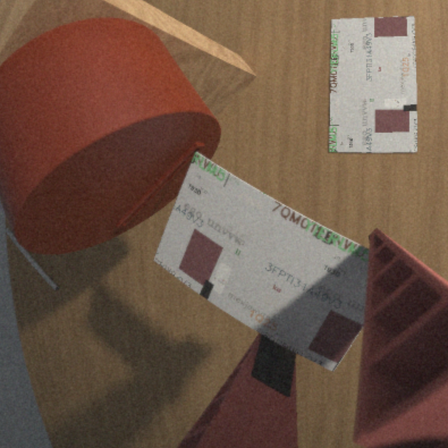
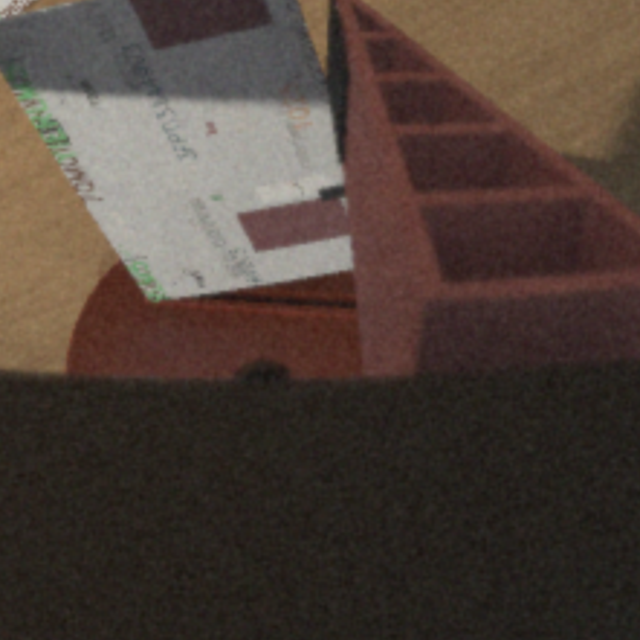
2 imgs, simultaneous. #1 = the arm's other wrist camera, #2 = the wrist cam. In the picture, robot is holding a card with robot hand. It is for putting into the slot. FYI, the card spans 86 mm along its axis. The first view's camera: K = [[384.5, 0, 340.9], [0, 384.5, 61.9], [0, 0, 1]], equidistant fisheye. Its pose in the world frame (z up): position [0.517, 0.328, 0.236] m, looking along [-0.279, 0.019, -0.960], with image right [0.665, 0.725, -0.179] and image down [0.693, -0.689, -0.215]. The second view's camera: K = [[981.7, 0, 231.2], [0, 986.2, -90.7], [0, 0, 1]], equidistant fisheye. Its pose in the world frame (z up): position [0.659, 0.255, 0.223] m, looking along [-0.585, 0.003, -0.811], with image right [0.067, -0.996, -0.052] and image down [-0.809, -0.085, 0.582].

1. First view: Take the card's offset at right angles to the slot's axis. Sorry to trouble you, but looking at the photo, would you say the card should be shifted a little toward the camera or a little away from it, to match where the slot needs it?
away
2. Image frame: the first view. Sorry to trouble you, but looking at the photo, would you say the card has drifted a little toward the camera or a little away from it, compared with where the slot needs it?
toward
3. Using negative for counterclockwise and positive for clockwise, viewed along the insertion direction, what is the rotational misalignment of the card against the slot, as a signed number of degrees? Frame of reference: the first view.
-2.2°
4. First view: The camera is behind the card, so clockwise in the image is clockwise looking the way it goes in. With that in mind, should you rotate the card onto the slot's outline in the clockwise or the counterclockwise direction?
Rotate it in the clockwise direction.
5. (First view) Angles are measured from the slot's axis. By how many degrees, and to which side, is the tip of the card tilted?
17.9° to the left
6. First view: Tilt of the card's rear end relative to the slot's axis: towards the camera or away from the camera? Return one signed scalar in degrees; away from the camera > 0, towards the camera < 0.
-11.8
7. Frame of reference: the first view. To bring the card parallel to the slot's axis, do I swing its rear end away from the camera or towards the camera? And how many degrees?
away, 11.8°
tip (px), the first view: [172, 209]
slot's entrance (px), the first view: [157, 190]
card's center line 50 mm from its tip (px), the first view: [277, 277]
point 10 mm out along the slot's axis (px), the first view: [170, 209]
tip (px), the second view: [266, 282]
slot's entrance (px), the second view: [275, 299]
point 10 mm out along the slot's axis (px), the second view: [280, 276]
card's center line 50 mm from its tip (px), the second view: [191, 137]
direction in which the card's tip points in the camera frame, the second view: [0.30, 0.79, 0.54]
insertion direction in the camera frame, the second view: [-0.07, 0.81, 0.58]
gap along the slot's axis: 11.7 mm
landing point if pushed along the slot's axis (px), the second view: [262, 309]
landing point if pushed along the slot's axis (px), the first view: [157, 186]
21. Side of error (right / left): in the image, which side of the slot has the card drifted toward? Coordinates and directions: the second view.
Left
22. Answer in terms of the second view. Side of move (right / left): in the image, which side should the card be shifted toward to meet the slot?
Right
